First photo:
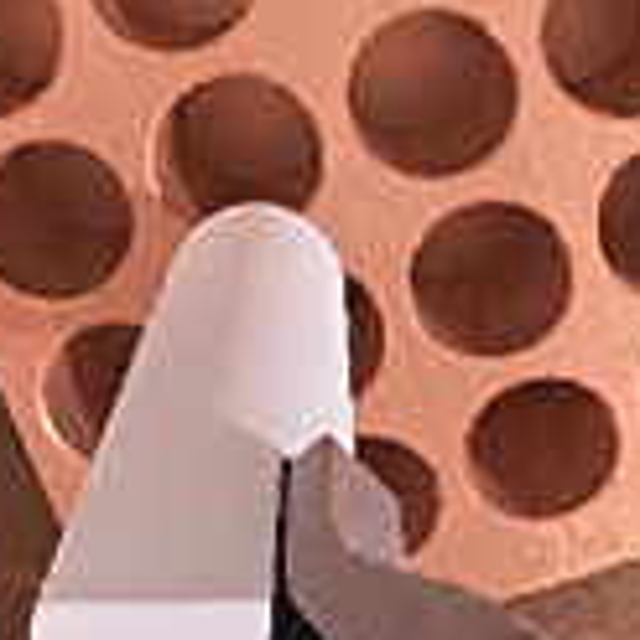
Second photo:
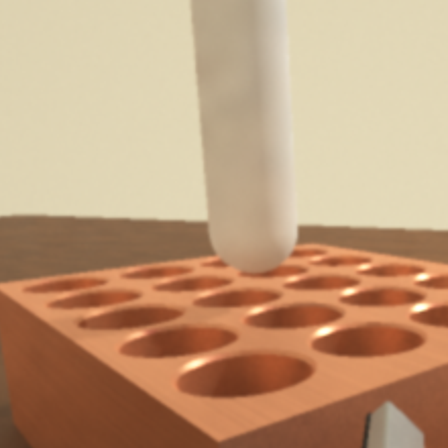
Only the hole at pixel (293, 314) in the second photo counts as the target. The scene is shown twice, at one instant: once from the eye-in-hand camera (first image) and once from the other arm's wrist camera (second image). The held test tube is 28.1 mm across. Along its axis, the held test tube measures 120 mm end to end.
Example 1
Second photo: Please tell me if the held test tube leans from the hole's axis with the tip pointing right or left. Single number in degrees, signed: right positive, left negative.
0
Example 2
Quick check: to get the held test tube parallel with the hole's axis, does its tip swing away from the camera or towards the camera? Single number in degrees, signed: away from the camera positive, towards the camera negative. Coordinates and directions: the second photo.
0
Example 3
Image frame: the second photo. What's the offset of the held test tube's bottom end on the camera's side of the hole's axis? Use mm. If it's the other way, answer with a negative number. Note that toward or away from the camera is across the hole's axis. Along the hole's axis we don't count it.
-16
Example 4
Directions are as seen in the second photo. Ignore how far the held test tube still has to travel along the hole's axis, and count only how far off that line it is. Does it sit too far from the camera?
Yes.
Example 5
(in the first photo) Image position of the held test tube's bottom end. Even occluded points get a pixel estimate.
[260, 266]
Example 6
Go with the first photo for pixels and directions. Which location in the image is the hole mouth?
[302, 343]
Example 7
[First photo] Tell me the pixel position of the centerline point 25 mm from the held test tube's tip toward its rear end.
[252, 311]
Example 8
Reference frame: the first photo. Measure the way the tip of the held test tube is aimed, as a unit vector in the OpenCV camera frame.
[0.00, -0.25, 0.97]
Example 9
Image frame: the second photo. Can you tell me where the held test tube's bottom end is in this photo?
[256, 271]
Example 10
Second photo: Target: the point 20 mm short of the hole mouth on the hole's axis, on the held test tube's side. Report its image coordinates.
[290, 251]
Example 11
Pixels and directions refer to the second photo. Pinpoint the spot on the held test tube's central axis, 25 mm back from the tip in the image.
[251, 195]
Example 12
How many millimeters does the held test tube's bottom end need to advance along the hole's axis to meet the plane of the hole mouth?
11 mm
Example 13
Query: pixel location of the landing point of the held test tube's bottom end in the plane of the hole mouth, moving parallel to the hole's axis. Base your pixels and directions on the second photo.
[258, 305]
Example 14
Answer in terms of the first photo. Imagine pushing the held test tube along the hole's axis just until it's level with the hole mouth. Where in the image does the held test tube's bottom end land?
[262, 249]
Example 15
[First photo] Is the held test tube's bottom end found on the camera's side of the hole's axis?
yes
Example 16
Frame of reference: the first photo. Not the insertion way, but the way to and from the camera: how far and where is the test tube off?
17 mm too close to the camera
